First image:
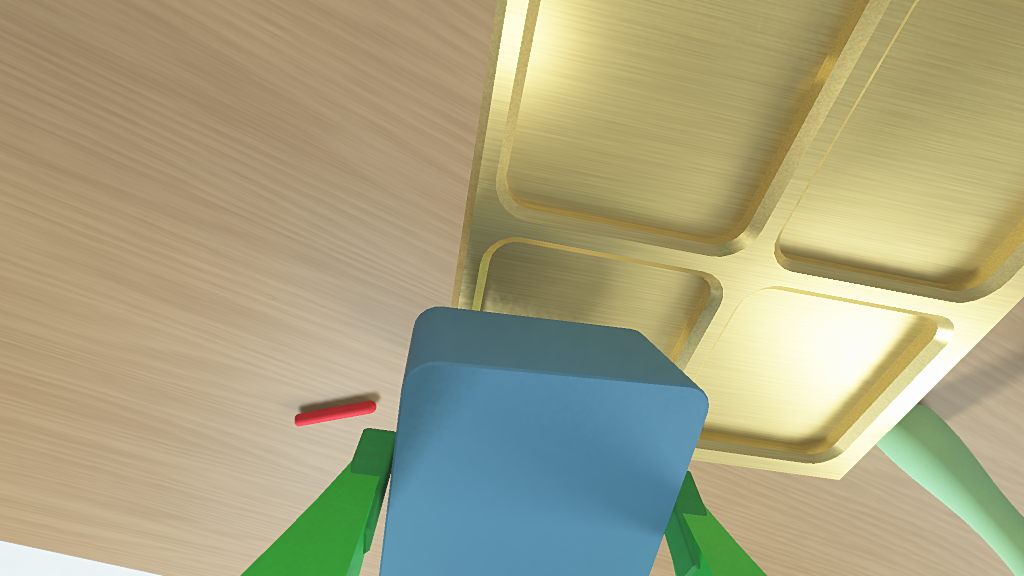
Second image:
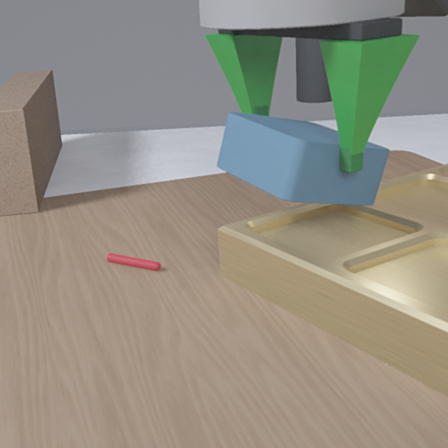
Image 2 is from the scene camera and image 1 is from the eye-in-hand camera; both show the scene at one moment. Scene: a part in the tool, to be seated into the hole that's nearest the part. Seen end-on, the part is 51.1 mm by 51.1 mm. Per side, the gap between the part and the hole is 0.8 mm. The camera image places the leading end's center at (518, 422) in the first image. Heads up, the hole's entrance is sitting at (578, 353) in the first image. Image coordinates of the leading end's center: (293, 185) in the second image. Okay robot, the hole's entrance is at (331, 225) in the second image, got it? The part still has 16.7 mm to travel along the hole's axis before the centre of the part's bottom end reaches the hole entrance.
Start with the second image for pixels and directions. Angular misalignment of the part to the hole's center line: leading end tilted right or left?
Left
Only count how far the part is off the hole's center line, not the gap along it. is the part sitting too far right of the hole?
no
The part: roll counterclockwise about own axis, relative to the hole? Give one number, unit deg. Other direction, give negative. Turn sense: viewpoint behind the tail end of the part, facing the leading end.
0
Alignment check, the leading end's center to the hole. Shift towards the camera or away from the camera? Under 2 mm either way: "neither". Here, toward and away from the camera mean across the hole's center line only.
Towards
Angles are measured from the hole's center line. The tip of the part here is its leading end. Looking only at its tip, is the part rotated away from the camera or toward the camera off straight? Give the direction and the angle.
Toward the camera, 6°
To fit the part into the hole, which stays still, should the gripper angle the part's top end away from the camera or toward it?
Angle the top end 6 degrees toward the camera.
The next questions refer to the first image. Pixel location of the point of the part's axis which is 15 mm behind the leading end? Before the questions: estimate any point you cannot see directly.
(531, 469)
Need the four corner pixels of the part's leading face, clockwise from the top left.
(416, 302), (652, 330), (597, 514), (390, 509)
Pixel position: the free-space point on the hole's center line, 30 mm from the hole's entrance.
(599, 456)
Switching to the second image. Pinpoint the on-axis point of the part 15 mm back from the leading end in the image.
(302, 150)
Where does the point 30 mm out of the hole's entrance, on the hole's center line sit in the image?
(331, 156)
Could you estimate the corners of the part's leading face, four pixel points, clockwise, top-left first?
(211, 164), (299, 171), (378, 206), (285, 202)
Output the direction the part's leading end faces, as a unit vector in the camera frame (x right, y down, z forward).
[-0.20, 0.93, 0.31]
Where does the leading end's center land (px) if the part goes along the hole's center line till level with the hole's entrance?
(294, 222)
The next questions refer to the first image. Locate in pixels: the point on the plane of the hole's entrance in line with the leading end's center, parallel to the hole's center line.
(517, 370)
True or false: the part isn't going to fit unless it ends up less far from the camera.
True
